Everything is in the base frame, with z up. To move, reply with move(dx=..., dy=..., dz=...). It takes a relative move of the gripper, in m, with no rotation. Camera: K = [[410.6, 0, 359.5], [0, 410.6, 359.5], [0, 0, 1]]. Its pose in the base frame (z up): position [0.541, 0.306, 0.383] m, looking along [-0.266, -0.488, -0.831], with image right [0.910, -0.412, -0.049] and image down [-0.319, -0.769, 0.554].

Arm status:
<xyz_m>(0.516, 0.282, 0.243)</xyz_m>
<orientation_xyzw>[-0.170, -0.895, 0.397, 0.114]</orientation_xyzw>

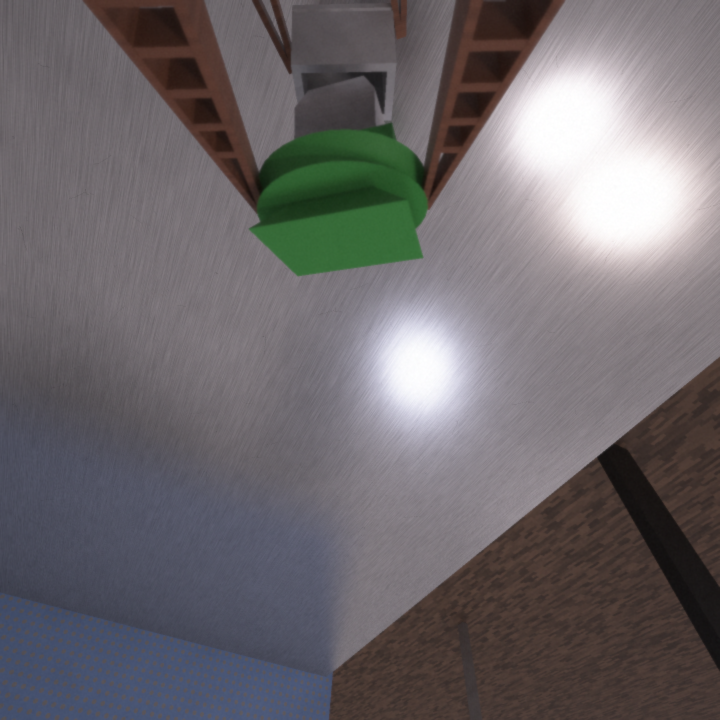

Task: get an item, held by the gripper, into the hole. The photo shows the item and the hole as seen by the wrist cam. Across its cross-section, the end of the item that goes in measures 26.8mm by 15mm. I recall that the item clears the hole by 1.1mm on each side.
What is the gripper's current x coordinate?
0.516 m

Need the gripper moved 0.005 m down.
move(dx=0.000, dy=0.000, dz=-0.005)

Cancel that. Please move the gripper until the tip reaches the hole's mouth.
move(dx=0.001, dy=0.000, dz=-0.008)
